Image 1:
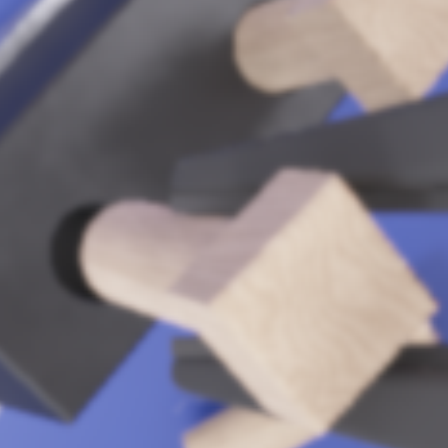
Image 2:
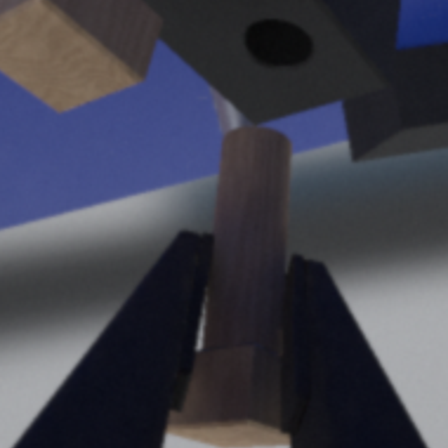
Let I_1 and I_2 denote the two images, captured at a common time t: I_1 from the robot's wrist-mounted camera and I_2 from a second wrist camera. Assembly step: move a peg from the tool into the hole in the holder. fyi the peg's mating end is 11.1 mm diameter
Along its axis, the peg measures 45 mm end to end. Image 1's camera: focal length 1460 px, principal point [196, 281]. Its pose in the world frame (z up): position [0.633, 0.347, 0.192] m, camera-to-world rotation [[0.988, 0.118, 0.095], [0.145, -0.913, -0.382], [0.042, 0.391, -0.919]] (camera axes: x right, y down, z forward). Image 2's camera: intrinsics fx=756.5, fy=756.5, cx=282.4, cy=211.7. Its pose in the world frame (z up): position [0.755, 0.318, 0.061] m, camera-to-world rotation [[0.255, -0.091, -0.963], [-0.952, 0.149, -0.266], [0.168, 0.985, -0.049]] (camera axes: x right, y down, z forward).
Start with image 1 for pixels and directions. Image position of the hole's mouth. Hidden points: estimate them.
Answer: [98, 252]
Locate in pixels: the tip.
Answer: [131, 252]
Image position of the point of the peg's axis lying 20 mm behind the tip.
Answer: [206, 273]
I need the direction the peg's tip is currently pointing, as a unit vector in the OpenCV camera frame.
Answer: [-0.40, -0.12, 0.91]
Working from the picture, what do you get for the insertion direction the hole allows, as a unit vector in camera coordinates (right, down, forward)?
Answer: [-0.42, -0.01, 0.91]
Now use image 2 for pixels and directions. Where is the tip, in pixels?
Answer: [257, 144]
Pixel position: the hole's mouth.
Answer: [277, 45]
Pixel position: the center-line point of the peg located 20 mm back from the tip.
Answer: [248, 263]
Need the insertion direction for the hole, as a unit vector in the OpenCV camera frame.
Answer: [0.15, -0.87, 0.47]
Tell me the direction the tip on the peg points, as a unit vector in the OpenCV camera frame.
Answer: [0.05, -0.90, 0.44]
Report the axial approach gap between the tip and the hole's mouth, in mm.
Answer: 17.7
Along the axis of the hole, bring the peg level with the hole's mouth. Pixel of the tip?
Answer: [274, 57]
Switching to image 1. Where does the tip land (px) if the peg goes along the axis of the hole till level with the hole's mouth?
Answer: [74, 254]
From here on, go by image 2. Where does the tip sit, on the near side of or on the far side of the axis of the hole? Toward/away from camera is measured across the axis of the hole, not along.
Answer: far side
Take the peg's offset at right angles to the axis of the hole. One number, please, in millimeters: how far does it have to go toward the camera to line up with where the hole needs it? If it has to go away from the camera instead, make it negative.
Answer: +3.1 mm
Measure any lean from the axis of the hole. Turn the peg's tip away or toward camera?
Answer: away
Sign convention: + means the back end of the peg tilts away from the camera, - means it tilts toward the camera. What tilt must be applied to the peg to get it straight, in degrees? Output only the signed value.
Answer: -1.6
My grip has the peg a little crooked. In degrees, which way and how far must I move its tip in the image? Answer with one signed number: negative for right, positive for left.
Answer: -6.1°
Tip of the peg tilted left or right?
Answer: Left
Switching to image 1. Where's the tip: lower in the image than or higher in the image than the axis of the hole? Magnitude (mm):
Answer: 0.1 mm lower
